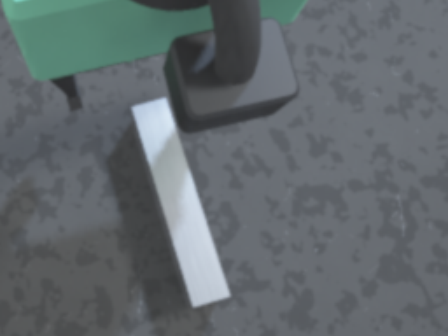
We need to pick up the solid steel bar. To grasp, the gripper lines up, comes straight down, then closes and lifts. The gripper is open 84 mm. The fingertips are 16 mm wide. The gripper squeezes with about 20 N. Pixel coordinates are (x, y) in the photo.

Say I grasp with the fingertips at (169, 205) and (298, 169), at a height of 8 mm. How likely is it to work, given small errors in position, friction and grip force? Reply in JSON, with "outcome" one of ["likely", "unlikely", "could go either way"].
{"outcome": "unlikely"}
